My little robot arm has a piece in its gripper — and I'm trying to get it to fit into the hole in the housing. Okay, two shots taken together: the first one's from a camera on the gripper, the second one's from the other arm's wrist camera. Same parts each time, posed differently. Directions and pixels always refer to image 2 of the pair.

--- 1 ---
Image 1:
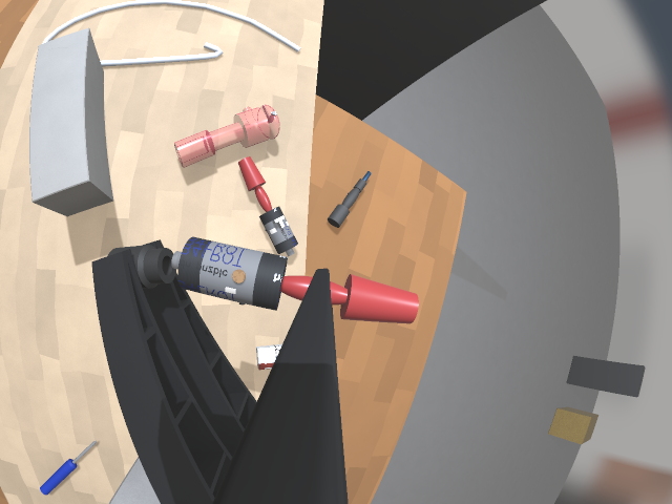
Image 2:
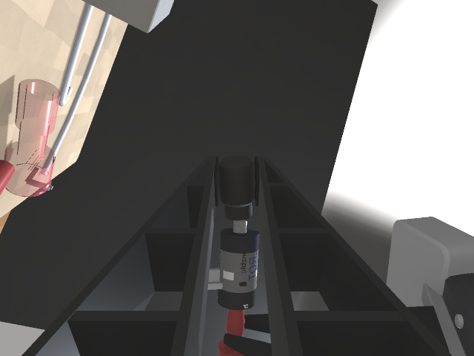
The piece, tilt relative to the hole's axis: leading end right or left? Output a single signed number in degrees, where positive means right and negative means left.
5

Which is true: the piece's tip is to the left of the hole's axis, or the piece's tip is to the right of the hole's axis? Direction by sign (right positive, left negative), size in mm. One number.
0.7

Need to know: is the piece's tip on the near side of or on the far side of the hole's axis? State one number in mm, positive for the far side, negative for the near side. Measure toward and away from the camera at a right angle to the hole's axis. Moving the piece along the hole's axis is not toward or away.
2.0

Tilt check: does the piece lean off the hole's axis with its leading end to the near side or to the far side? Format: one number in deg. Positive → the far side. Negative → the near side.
16
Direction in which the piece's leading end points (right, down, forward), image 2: [0.05, -1.00, -0.05]

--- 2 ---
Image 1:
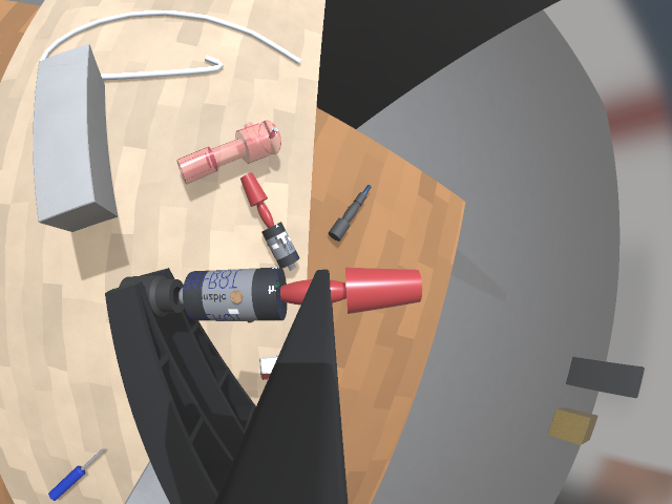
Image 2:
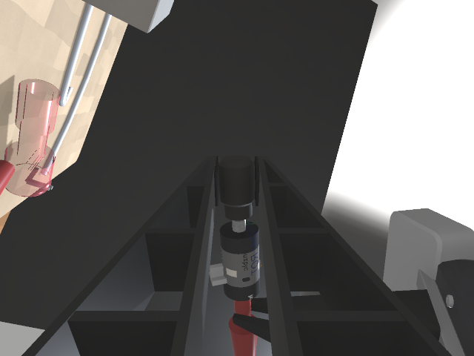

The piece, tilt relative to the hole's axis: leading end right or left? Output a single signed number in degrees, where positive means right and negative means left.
0

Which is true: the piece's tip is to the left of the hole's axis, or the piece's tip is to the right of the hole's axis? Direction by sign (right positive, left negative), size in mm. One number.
0.0

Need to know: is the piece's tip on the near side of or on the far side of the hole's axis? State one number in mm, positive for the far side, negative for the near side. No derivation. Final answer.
0.0

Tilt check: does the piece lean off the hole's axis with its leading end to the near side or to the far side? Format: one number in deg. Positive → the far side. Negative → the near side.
0
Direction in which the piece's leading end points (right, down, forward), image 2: [-0.04, -0.94, -0.33]

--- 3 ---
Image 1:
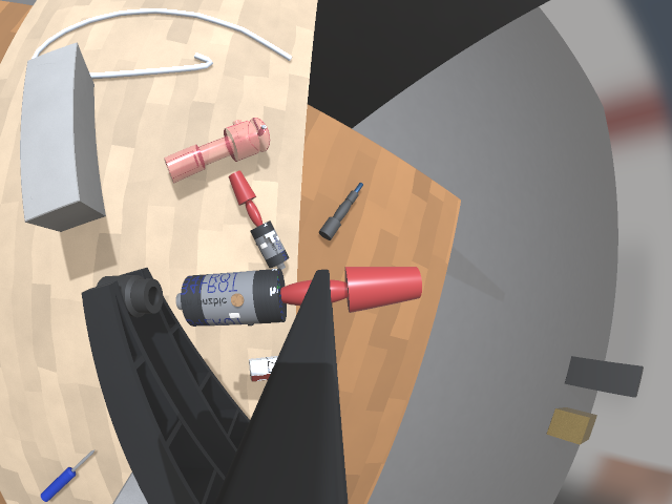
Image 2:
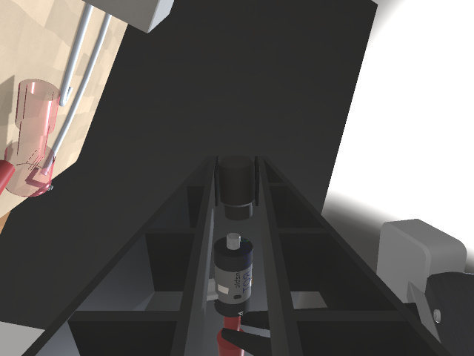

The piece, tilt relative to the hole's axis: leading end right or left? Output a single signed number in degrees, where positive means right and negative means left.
4

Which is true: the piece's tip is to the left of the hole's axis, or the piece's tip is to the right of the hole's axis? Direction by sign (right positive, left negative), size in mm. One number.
-2.5

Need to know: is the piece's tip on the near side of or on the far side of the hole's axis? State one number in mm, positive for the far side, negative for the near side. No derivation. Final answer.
-2.7

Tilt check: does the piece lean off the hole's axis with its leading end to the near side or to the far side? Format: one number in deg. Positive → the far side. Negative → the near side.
-1
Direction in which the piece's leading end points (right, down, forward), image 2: [0.02, -0.94, -0.34]

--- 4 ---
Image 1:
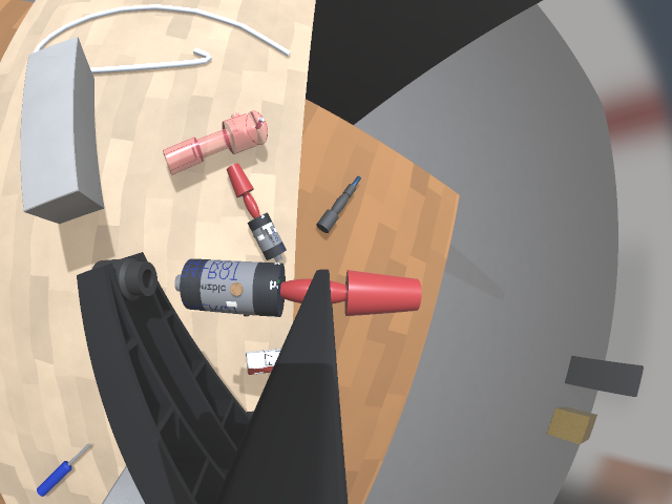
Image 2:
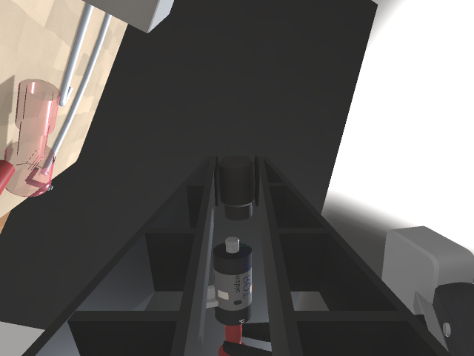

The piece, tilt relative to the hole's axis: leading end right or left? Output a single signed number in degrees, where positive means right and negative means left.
2

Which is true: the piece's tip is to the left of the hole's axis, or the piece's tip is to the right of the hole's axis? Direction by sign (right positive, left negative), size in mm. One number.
-3.1

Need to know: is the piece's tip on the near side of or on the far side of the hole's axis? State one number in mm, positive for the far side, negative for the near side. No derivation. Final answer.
-2.4

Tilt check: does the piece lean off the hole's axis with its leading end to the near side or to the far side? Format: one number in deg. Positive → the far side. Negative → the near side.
6
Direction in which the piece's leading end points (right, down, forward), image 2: [-0.01, -0.98, -0.22]

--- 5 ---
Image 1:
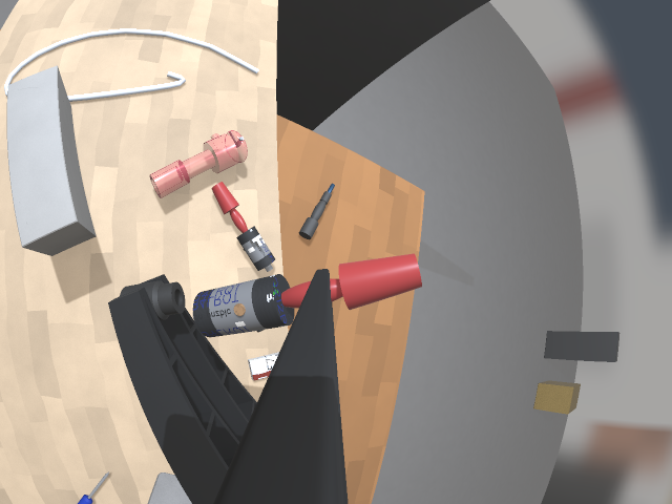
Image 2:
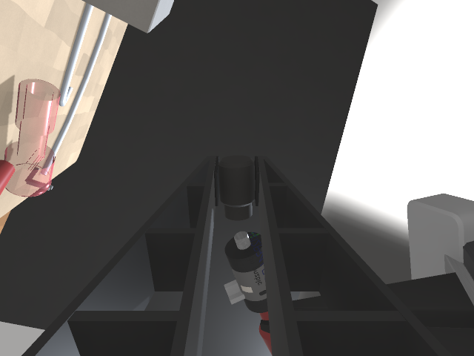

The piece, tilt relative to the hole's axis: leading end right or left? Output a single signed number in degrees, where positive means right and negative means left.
-14

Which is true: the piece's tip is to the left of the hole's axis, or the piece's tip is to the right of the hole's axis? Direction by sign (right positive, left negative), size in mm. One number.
0.5

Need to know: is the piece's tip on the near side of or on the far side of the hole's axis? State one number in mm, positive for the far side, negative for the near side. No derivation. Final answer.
-7.7

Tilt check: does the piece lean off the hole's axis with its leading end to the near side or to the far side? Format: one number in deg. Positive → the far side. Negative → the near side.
-7
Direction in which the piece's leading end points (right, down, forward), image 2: [-0.29, -0.86, -0.42]
